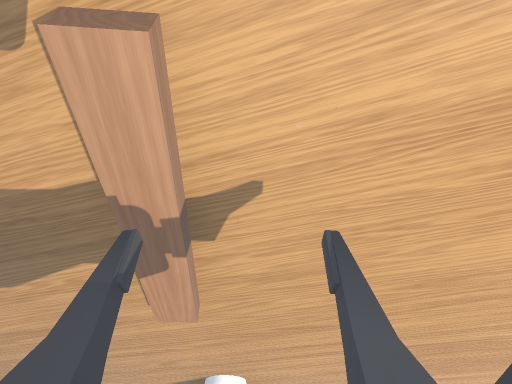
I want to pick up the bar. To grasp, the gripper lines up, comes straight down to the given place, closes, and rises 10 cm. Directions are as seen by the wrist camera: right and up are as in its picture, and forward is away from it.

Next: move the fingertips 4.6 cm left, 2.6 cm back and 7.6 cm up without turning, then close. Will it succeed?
Yes.
